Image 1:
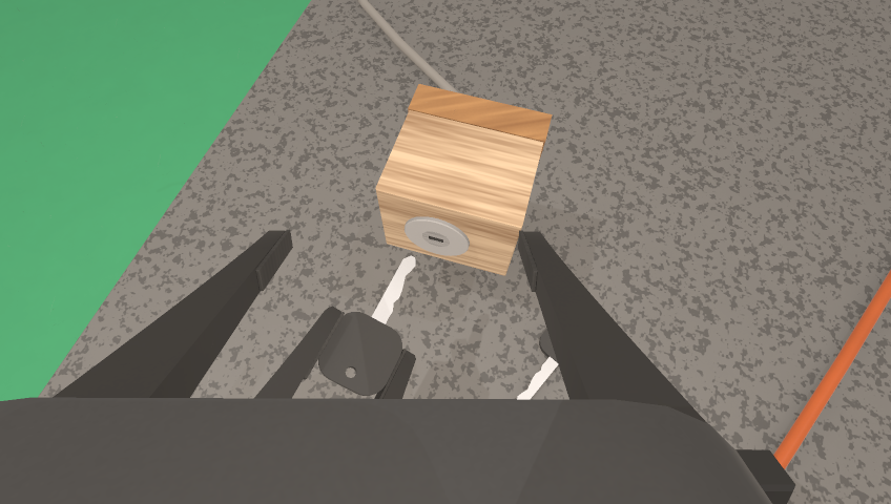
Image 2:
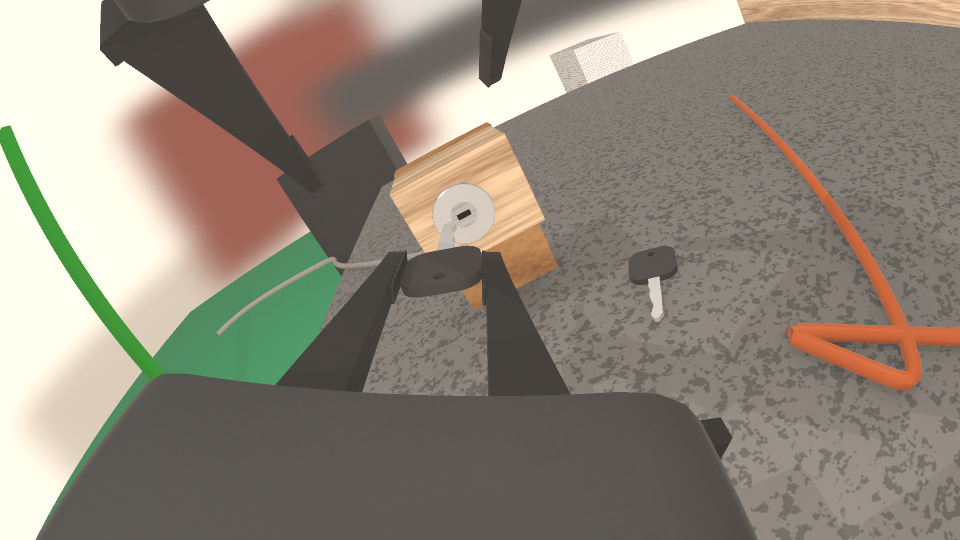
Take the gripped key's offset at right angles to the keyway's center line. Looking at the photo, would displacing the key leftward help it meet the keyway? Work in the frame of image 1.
No
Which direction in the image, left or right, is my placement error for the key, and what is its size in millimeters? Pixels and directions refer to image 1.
Left, 7 mm
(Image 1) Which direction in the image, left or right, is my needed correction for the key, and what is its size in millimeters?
Right, 7 mm
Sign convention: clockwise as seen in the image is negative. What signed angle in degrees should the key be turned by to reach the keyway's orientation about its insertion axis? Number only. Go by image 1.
16
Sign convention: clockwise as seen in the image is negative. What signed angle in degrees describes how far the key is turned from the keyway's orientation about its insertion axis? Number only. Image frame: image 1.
-16
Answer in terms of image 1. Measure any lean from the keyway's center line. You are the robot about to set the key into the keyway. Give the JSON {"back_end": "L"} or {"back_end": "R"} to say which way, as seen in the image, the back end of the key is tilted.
{"back_end": "L"}
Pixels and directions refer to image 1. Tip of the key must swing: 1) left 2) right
1
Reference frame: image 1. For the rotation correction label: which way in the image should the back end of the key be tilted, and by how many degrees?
Right, 8°
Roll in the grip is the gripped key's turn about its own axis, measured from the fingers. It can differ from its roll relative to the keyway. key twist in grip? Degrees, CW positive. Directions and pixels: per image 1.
-11°
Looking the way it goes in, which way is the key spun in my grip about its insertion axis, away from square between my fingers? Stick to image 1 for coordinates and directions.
Counterclockwise
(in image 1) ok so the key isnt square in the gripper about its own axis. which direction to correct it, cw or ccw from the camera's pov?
cw
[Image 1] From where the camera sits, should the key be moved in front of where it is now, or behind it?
behind
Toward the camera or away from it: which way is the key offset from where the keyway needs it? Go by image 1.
Toward
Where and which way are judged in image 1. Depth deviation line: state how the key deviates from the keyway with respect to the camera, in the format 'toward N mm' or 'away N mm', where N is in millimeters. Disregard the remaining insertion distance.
toward 2 mm
